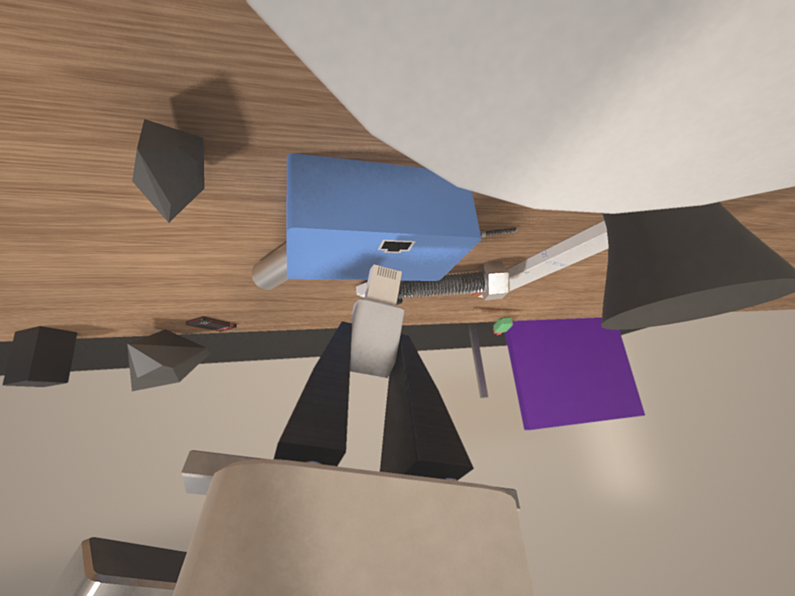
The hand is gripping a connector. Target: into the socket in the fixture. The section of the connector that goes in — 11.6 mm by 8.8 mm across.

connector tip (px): (385, 269)
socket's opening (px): (396, 245)
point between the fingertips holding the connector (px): (372, 334)
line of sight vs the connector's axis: 72°
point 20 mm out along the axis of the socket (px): (401, 289)
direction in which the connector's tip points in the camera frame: [0.17, -0.95, 0.24]
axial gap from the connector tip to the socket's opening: 0.0128 m
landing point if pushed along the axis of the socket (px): (383, 241)
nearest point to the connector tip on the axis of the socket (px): (399, 273)

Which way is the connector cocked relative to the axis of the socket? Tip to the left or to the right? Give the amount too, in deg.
16° right

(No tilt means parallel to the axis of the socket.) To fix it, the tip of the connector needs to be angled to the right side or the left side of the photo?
It needs to be angled to the left side.

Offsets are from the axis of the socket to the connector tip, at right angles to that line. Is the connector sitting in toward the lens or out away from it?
in

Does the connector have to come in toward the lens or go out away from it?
out

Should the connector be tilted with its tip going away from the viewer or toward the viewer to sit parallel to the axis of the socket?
away
